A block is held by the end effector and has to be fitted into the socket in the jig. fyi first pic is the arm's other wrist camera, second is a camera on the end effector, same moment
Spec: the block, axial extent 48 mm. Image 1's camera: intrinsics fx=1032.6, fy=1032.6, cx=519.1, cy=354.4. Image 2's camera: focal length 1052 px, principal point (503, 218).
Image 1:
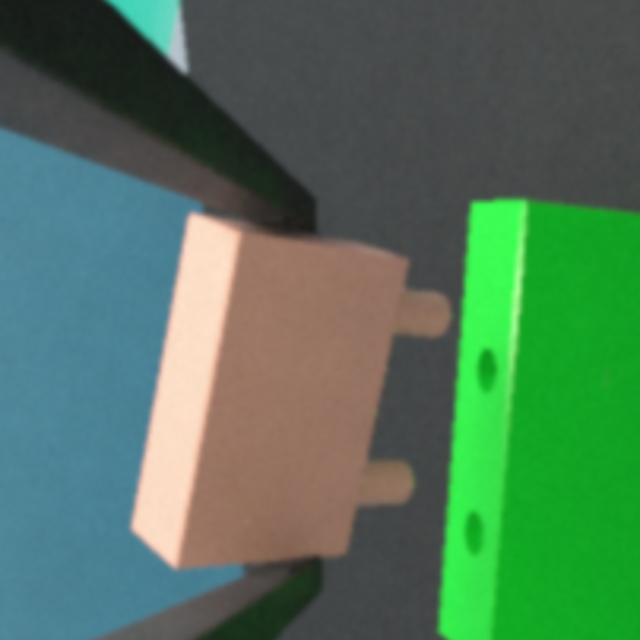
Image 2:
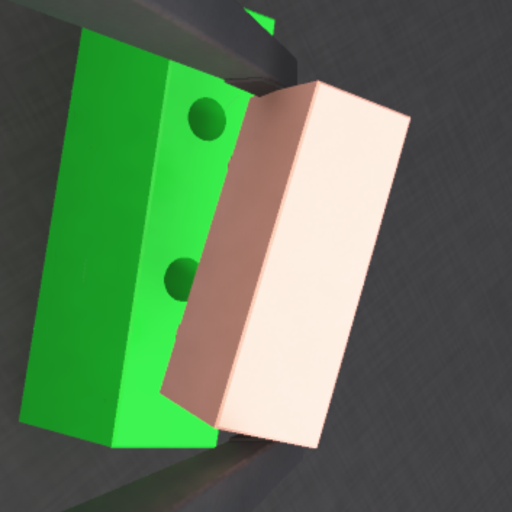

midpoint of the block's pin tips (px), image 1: (419, 399)
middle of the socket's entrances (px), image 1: (480, 452)
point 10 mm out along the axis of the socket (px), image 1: (433, 453)
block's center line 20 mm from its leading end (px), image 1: (331, 395)
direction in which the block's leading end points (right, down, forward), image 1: [0.71, 0.07, 0.70]
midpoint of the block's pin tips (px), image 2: (222, 250)
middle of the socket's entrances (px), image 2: (195, 198)
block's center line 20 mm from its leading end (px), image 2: (256, 256)
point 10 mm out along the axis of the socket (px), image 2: (224, 197)
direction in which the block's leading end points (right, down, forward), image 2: [-0.53, -0.02, 0.85]
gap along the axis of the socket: 14.5 mm
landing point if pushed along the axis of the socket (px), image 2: (180, 249)
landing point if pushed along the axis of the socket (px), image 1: (488, 400)

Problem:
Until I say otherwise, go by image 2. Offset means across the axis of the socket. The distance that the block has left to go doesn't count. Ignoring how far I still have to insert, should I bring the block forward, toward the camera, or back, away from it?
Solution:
I should bring it back.

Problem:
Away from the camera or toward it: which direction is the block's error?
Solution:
Toward the camera.

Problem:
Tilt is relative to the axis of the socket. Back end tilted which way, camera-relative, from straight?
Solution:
Toward the camera.

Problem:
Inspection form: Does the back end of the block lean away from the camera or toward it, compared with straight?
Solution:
The back end leans 17° toward the camera.

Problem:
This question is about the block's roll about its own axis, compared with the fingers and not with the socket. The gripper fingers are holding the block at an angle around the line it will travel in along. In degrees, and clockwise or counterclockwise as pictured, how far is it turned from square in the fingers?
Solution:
17 degrees, clockwise

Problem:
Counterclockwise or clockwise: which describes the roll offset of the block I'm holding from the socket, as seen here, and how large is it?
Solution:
Clockwise, 7°.
